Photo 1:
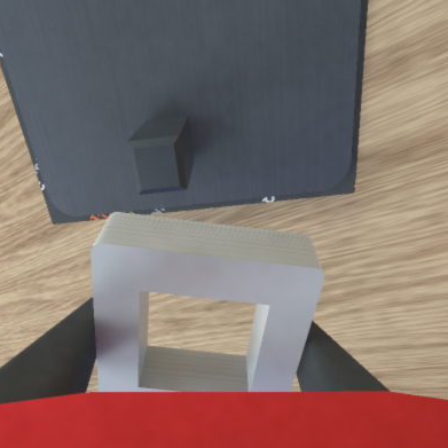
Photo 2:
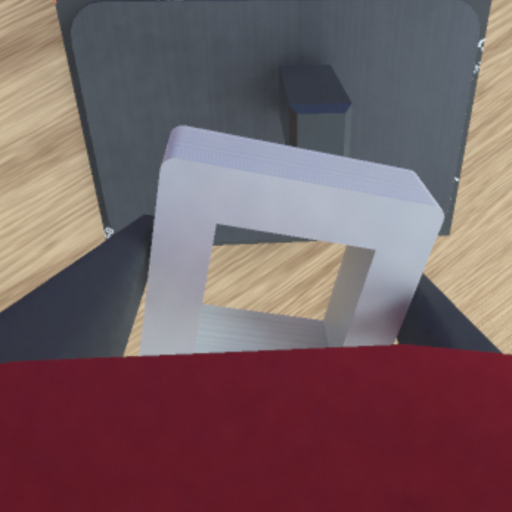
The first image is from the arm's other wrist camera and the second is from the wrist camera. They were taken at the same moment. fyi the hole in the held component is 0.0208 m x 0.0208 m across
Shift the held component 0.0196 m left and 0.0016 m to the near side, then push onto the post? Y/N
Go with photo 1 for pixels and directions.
No. Twist the held component 13° counterclockwise, as seen from its rear end. Then make that move, and guide it straight on.

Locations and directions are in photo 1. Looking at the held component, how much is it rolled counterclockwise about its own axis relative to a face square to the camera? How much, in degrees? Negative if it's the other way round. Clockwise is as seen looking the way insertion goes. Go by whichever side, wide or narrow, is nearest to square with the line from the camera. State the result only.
-2
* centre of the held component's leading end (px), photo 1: [202, 309]
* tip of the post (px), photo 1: [157, 167]
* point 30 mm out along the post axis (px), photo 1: [143, 195]
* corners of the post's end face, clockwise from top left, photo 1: [133, 148], [173, 144], [180, 186], [141, 190]
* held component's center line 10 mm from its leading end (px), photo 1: [199, 339]
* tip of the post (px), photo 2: [320, 137]
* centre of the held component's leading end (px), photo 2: [275, 257]
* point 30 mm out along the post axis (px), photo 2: [337, 182]
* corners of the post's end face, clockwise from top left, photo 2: [297, 114], [345, 112], [343, 159], [297, 160]
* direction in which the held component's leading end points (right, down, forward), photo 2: [-0.10, -0.54, 0.84]
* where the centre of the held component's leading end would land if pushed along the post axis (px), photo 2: [257, 104]
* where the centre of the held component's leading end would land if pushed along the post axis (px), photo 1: [212, 191]
